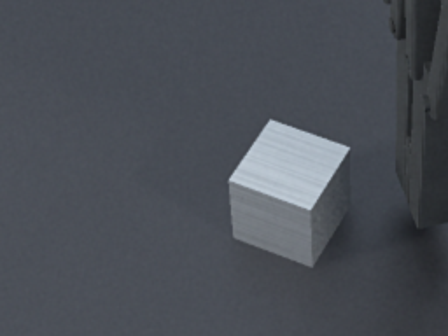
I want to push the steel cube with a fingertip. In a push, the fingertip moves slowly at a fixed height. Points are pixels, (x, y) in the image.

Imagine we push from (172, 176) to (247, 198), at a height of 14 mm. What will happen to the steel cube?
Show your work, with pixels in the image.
In the image, it goes mostly right.
The center of mass is at (291, 193).
The push's line passes below the center of mass.
Pushing right, below the center of mass, turns it counterclockwise.
Answer: It slides, and turns counterclockwise by about 30° (seen from above).
